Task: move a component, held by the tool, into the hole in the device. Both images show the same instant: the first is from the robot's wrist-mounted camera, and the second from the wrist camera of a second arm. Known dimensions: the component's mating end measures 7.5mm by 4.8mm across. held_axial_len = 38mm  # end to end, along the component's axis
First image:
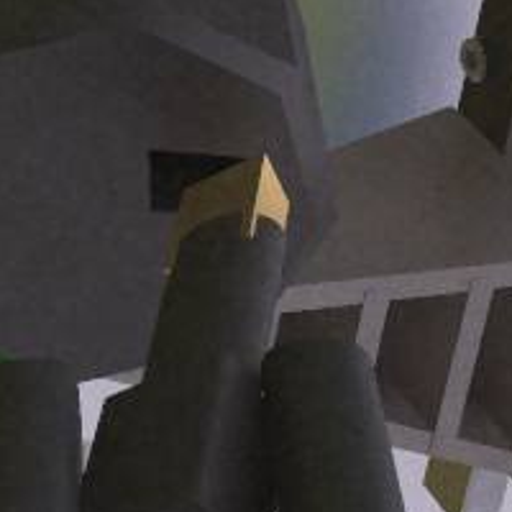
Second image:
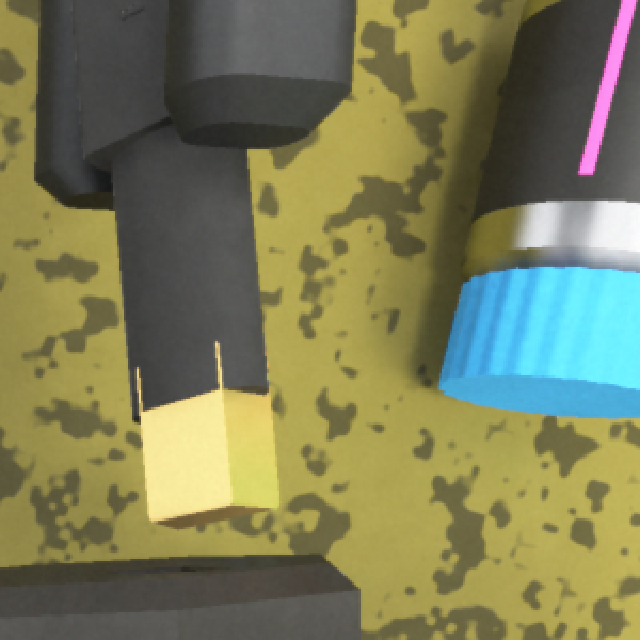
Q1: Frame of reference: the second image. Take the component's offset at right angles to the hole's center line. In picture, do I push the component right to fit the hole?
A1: No
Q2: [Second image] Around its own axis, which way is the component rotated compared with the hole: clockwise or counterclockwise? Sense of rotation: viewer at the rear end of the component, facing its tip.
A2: counterclockwise
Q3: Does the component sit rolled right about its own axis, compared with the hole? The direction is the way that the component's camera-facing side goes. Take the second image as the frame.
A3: yes
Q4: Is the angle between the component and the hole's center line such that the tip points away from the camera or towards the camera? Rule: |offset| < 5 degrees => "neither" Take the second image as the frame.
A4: towards
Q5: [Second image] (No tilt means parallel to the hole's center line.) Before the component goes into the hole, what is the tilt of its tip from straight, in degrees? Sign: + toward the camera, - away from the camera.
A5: +10.5°
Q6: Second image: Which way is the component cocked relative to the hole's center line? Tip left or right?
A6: right
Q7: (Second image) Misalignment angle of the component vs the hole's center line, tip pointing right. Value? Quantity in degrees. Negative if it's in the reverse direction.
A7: 3.5
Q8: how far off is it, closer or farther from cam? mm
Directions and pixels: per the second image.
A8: closer, 2 mm
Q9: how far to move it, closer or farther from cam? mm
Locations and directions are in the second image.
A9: farther, 2 mm
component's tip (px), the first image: (240, 192)
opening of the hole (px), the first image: (197, 184)
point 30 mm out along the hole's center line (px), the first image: (219, 469)
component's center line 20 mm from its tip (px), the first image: (204, 365)
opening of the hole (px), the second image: (162, 570)
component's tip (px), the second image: (208, 516)
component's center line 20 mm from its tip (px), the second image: (182, 219)
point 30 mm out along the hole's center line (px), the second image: (150, 107)
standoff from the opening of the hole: 0.3 cm
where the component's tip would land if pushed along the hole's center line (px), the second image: (209, 569)
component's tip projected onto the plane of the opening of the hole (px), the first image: (237, 165)
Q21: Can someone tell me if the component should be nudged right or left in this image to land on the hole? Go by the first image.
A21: It should be nudged left.
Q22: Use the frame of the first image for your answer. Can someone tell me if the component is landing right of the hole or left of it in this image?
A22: It's landing right of it.
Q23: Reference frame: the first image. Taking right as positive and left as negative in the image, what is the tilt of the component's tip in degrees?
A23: 10.8°
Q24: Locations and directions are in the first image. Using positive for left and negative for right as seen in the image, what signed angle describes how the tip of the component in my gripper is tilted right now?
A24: -10.8°
